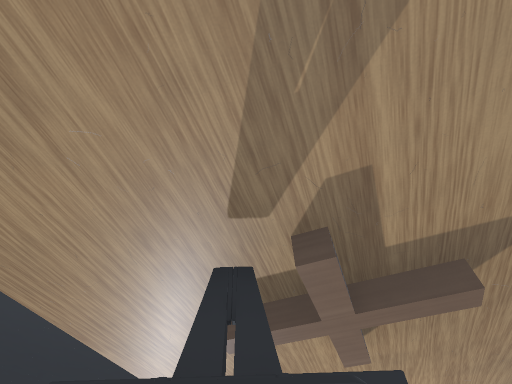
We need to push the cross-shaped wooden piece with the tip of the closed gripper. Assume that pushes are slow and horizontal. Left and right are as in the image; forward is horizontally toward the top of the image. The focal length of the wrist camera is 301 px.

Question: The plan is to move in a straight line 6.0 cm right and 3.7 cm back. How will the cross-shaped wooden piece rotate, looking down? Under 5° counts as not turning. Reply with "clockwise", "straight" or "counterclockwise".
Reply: clockwise

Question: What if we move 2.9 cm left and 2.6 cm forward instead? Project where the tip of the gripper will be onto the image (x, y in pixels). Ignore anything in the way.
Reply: [158, 230]
